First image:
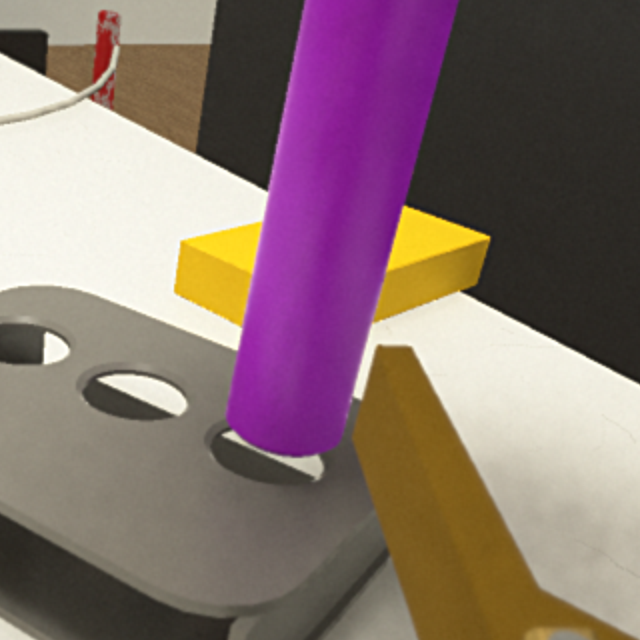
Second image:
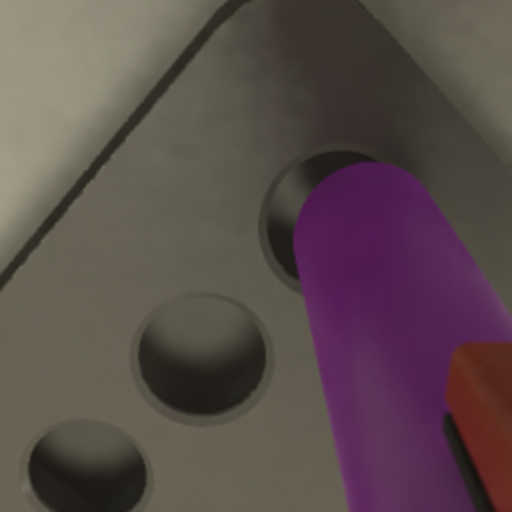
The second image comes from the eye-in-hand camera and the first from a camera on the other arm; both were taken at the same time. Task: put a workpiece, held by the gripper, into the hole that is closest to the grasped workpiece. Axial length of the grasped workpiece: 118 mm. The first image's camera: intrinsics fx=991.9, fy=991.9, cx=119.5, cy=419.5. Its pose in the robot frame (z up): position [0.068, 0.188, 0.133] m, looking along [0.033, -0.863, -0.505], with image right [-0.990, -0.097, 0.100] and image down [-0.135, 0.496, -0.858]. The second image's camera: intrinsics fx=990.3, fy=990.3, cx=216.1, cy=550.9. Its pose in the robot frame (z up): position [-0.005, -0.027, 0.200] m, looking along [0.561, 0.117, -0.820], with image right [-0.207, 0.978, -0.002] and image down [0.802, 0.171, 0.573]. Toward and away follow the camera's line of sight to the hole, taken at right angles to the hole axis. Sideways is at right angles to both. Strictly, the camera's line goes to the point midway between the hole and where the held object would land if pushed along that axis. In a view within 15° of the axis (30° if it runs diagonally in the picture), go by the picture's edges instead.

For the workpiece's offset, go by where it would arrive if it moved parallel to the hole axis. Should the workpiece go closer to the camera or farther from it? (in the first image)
Farther
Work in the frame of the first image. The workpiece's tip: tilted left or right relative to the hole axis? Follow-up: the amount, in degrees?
1° left
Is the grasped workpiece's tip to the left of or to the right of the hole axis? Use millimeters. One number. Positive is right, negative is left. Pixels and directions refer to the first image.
2.0
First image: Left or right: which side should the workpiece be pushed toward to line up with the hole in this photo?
left
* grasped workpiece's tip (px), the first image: (281, 430)
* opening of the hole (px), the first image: (268, 448)
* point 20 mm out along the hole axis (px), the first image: (285, 366)
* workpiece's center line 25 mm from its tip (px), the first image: (306, 322)
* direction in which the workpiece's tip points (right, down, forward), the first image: [-0.11, 0.86, 0.50]
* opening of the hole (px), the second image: (337, 225)
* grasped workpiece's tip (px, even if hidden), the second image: (364, 234)
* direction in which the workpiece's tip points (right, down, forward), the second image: [0.00, -0.56, 0.83]
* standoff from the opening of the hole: 6.9 mm
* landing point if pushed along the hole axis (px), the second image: (359, 222)
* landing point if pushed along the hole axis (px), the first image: (275, 458)
